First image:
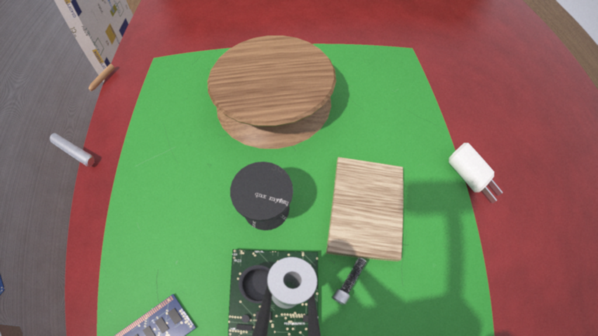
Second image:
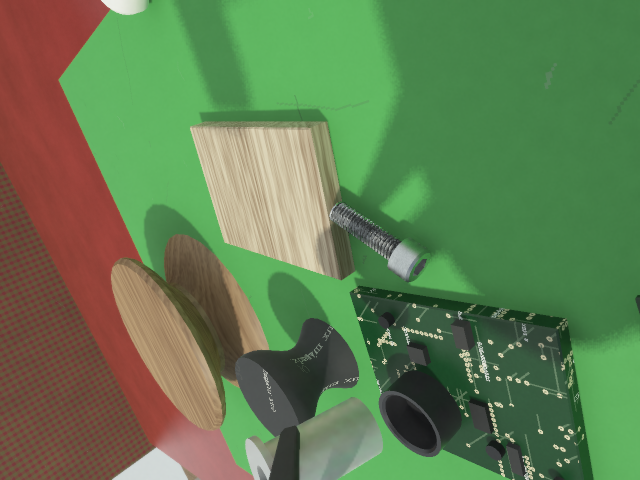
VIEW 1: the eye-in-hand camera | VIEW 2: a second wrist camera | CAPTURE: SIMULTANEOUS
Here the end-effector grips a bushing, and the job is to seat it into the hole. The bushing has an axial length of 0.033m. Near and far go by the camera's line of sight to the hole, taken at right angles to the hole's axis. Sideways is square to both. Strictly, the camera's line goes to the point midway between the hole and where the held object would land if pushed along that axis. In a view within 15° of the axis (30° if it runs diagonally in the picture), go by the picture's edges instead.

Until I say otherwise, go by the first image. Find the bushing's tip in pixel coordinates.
[286, 294]

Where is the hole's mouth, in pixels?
[257, 284]

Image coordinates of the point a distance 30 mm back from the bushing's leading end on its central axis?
[291, 281]

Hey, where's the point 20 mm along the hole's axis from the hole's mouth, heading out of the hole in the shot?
[253, 282]

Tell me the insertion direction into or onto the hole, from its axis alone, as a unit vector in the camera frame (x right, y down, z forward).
[-0.01, 0.46, 0.89]

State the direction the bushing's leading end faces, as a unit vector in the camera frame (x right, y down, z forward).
[-0.13, 0.61, 0.78]

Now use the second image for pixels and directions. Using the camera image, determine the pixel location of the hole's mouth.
[408, 423]

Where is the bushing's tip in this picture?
[364, 425]

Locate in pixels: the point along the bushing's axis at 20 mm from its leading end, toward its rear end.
[307, 457]

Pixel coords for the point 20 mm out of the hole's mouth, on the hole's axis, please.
[371, 462]

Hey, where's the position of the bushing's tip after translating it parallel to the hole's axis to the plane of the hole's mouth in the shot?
[410, 381]

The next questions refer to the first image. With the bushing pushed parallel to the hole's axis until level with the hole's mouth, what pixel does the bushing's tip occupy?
[287, 295]

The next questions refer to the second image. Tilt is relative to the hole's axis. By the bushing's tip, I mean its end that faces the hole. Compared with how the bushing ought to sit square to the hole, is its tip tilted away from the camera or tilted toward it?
Toward it

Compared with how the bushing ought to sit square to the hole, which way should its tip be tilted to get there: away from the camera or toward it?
Away from the camera

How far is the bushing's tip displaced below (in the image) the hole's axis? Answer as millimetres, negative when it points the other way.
-9.1

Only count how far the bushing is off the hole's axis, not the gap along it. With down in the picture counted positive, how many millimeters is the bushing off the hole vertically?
-9.1 mm

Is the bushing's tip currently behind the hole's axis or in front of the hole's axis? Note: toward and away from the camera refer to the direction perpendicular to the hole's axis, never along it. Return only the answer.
in front

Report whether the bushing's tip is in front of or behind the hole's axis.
in front

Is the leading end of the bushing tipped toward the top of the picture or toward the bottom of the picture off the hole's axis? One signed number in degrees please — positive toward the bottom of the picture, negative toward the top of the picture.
12
